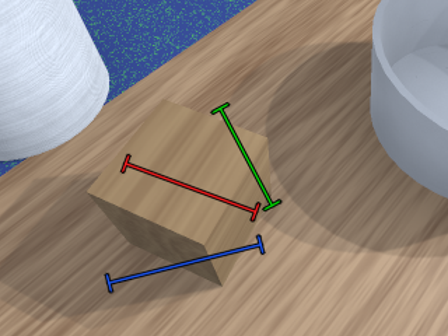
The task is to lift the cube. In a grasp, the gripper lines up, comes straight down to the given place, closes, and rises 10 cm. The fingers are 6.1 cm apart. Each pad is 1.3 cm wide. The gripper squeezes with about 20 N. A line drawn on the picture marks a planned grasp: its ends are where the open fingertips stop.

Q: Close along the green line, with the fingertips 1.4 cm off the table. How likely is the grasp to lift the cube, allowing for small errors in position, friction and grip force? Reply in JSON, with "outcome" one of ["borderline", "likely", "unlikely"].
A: {"outcome": "unlikely"}
